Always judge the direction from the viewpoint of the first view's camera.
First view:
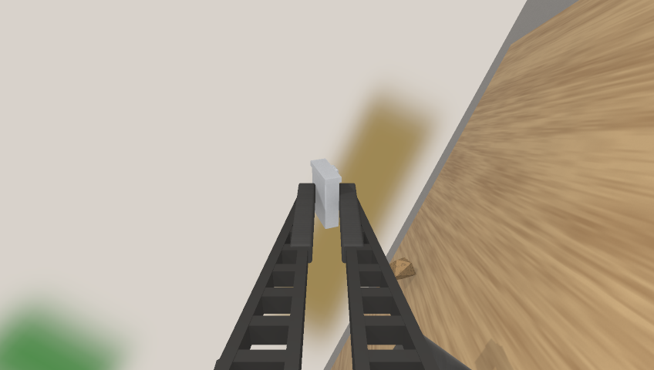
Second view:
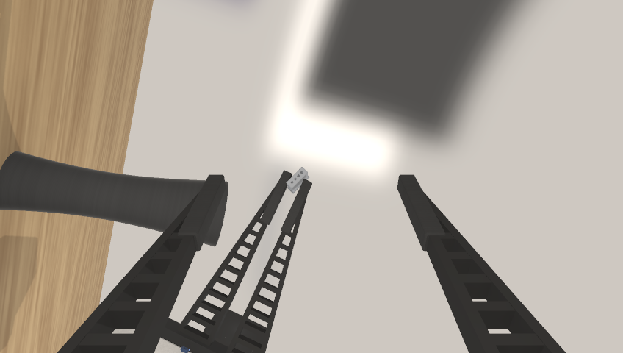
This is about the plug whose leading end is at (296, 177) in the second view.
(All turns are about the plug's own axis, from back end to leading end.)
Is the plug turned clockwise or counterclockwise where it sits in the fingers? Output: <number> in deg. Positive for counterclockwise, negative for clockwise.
20

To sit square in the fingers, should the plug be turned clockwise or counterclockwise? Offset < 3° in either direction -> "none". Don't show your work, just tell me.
Clockwise
